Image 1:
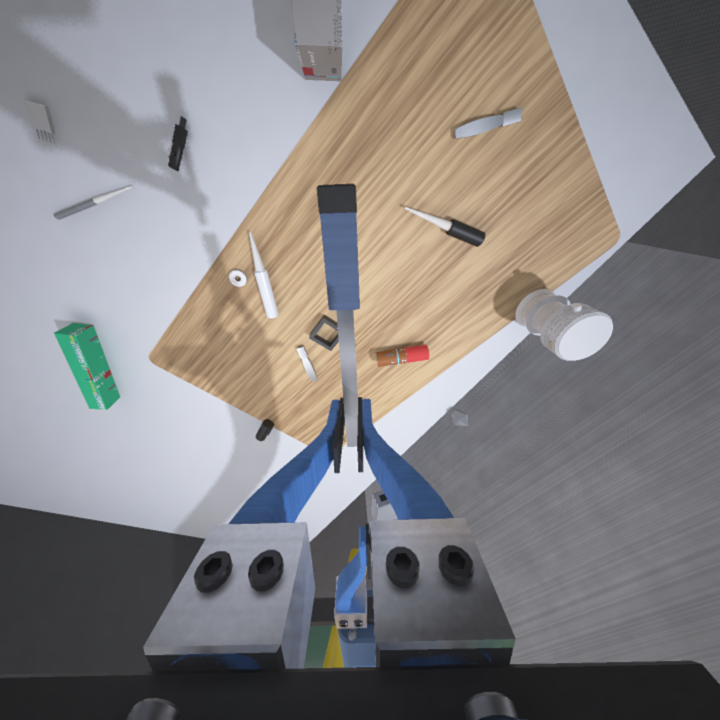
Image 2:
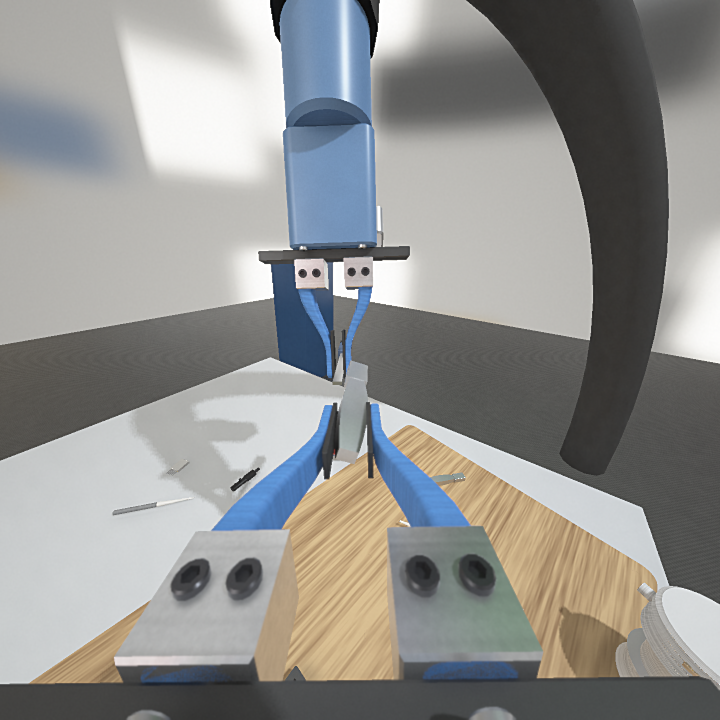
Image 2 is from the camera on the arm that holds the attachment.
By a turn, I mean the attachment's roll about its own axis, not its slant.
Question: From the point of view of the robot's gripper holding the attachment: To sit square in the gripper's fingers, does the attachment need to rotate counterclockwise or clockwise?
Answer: counterclockwise
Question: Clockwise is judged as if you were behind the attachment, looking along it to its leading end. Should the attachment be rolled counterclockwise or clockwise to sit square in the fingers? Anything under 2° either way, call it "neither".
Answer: counterclockwise
